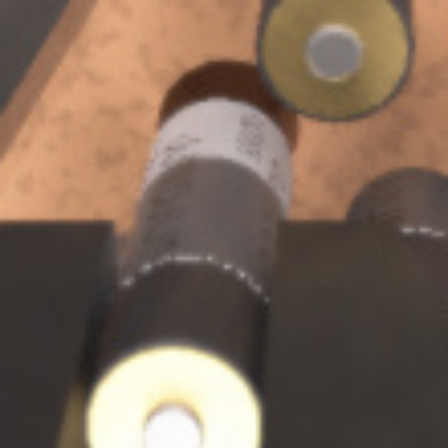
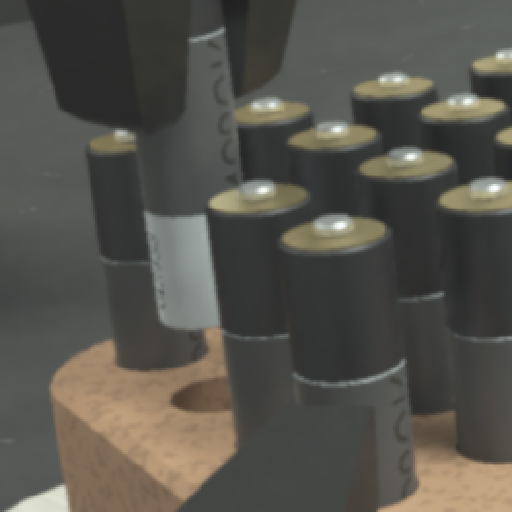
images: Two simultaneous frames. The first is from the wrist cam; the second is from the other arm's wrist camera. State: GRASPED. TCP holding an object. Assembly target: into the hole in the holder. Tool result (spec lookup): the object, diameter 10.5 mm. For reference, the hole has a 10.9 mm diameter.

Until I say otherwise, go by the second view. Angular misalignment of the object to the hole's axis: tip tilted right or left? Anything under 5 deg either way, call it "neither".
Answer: neither
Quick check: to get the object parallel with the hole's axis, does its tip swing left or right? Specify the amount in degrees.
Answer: 0 deg
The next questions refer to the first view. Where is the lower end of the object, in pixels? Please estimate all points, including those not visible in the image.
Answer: [221, 166]
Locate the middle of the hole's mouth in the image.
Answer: [228, 127]
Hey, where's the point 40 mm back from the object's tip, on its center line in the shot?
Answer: [179, 397]
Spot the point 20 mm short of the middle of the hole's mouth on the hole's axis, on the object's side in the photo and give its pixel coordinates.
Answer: [211, 220]
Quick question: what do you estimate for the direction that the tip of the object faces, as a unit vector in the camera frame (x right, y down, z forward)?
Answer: [0.00, -0.28, 0.96]
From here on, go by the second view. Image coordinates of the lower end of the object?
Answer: [209, 314]
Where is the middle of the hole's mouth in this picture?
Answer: [220, 394]
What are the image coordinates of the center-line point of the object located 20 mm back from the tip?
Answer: [186, 136]
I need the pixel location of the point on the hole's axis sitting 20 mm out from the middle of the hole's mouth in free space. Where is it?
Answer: [198, 219]
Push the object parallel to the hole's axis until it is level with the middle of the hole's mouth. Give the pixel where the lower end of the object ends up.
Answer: [220, 394]
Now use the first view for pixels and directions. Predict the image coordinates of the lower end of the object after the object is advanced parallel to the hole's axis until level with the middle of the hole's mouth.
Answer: [228, 126]
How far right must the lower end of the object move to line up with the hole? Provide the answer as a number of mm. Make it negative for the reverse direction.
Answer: 0.0
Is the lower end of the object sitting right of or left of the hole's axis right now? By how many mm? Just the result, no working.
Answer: 0.0 mm
